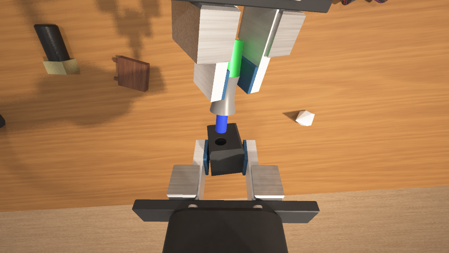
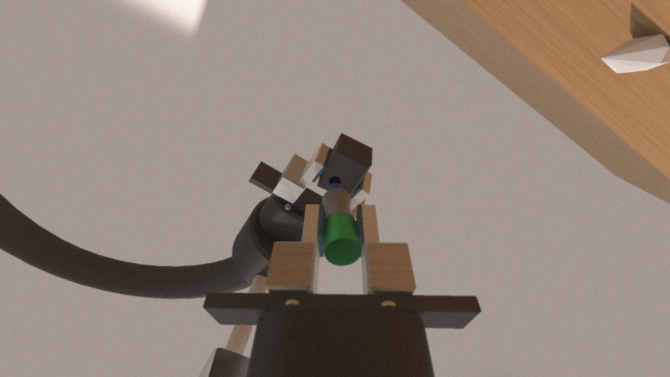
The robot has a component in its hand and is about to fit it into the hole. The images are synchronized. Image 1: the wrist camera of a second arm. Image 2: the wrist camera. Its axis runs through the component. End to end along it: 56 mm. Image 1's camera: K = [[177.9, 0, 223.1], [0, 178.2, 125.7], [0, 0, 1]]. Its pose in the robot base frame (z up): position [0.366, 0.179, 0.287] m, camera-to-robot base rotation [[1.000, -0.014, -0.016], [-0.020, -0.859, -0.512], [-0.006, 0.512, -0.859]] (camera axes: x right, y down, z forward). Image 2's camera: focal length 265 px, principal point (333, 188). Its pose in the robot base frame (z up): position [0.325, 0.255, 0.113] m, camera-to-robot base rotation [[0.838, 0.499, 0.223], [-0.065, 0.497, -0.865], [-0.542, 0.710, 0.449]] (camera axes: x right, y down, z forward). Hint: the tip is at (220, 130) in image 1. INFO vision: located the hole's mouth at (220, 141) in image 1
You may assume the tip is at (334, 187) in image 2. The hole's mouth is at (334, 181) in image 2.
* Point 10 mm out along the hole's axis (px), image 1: (220, 130)
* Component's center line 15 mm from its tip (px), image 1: (222, 110)
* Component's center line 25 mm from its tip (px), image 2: (337, 211)
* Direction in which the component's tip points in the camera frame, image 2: [-0.06, -0.50, 0.86]
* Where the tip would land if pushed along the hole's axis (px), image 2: (336, 180)
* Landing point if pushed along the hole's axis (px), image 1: (221, 139)
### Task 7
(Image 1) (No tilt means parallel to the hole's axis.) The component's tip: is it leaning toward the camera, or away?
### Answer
toward
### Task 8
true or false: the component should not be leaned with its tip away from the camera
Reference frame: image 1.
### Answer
false
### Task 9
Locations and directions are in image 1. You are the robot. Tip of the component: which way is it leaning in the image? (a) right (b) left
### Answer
b
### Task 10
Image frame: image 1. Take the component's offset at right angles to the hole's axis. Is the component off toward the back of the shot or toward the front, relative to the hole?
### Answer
Toward the back
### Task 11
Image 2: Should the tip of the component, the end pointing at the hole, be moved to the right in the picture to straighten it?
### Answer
Yes
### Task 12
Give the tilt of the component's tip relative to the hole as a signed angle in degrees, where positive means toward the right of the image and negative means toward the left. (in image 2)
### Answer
-9.7°
